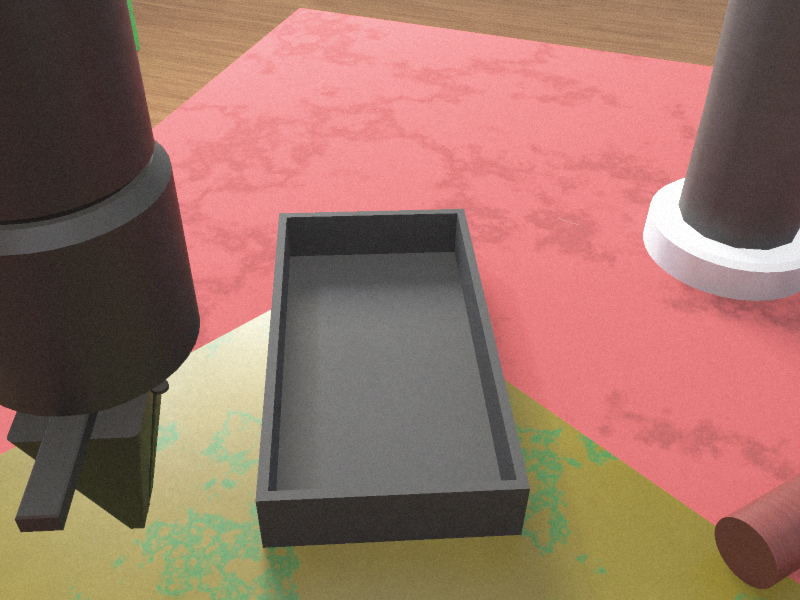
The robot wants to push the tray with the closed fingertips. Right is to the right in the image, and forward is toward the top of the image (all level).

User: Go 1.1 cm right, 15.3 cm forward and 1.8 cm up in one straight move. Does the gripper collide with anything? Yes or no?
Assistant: No
